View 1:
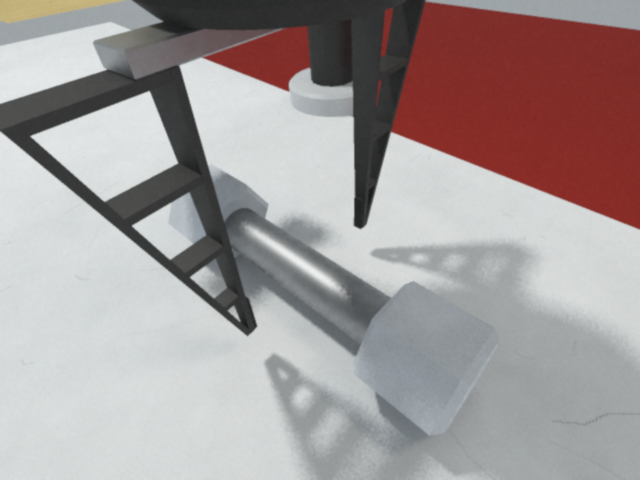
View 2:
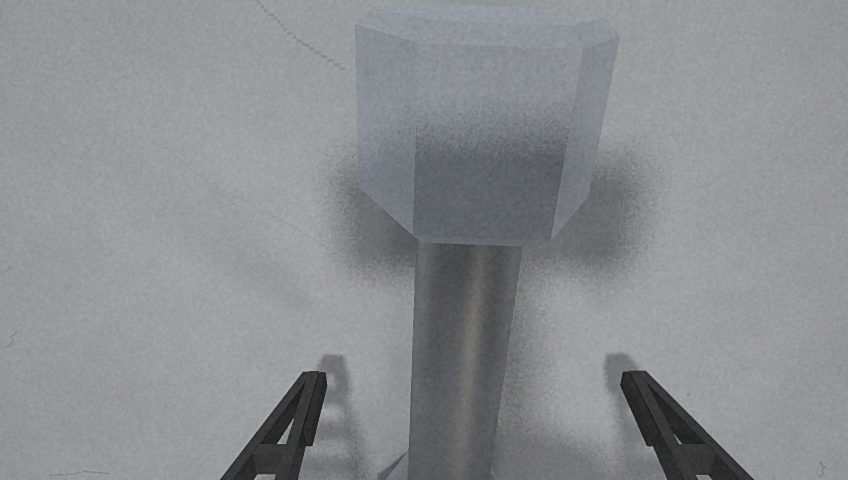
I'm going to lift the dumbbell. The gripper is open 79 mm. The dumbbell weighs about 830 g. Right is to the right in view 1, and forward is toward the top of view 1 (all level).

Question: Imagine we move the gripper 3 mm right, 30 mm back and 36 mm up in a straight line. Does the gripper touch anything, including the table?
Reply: No.
